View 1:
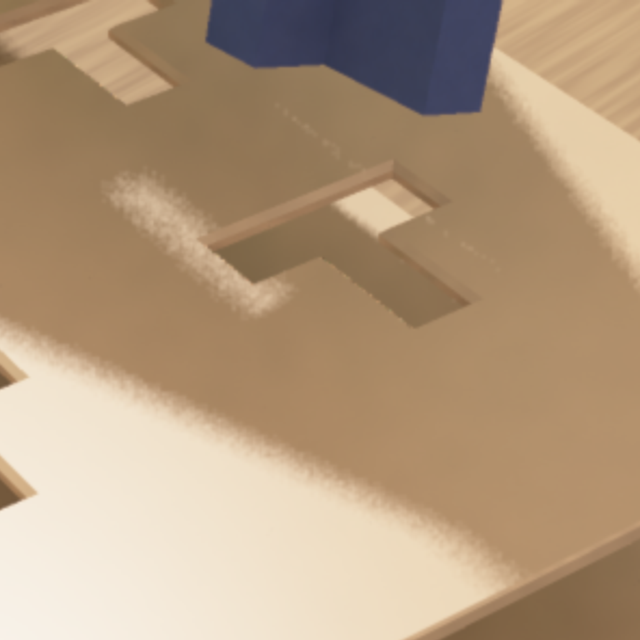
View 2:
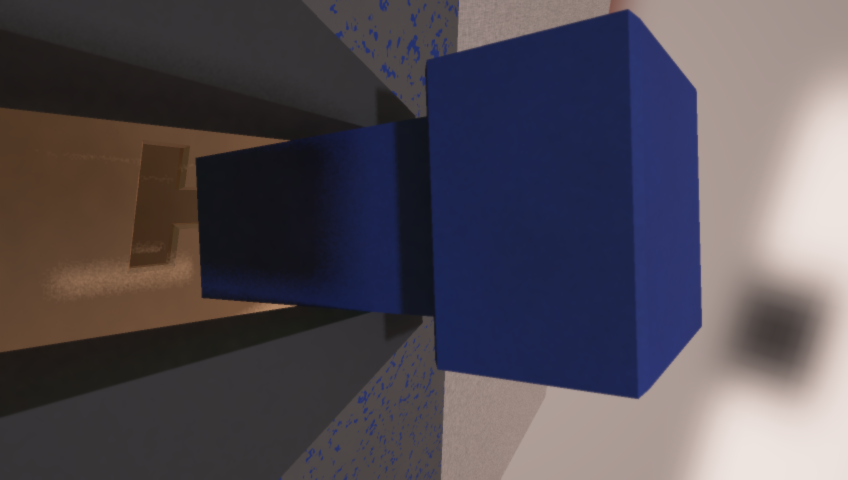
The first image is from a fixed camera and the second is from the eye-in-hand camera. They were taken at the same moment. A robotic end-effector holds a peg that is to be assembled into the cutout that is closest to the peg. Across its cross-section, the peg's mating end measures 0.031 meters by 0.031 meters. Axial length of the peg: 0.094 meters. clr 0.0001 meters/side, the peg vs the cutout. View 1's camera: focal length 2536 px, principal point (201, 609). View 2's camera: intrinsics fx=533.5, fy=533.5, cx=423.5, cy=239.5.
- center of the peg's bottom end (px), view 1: (374, 74)
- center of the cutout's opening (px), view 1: (370, 254)
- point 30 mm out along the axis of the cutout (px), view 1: (375, 53)
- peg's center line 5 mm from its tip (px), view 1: (381, 36)
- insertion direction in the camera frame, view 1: [0.02, 0.74, 0.67]
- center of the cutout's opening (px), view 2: (193, 208)
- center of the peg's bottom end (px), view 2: (256, 226)
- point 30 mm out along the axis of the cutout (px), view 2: (274, 236)
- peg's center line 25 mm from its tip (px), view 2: (330, 223)
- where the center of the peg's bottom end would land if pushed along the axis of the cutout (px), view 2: (187, 203)
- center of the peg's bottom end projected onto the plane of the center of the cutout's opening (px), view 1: (369, 244)
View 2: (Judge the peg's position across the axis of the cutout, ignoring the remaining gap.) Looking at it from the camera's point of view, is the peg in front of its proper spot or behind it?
front
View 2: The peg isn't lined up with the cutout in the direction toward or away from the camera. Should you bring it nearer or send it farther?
Farther
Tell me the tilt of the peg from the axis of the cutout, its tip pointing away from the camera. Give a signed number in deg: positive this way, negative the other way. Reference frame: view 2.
11
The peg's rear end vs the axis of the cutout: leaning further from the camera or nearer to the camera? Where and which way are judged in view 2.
nearer
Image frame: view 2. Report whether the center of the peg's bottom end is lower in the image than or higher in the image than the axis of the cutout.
higher
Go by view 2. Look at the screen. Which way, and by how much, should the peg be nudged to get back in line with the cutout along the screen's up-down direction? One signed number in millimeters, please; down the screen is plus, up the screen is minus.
+1 mm
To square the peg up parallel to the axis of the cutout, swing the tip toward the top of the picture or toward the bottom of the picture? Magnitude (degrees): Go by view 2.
14 degrees up
